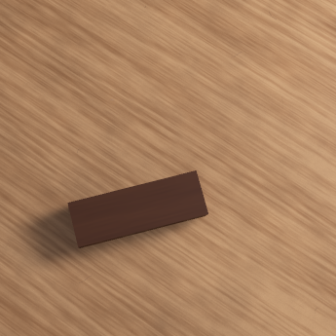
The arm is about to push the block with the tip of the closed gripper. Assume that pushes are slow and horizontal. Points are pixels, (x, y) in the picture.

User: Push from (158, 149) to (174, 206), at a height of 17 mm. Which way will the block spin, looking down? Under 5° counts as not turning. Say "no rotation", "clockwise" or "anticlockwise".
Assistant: clockwise
